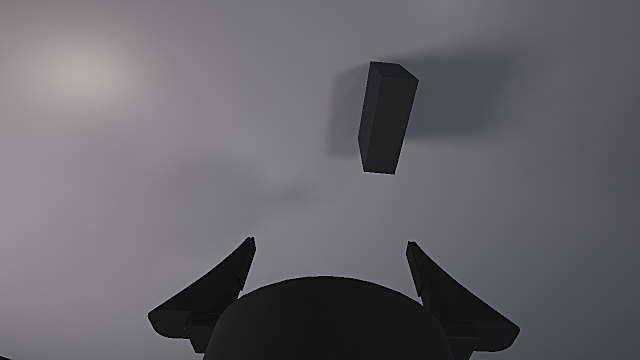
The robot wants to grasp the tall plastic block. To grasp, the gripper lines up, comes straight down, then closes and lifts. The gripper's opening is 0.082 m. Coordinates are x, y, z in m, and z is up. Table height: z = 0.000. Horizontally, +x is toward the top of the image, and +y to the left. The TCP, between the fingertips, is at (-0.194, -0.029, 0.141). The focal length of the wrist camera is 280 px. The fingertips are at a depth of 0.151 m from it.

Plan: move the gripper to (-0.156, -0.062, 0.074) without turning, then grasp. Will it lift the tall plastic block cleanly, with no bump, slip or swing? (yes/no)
no

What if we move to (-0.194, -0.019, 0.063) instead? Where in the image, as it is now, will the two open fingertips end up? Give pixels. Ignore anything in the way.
(267, 172) and (372, 174)

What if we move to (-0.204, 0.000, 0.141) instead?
(207, 255) and (351, 259)
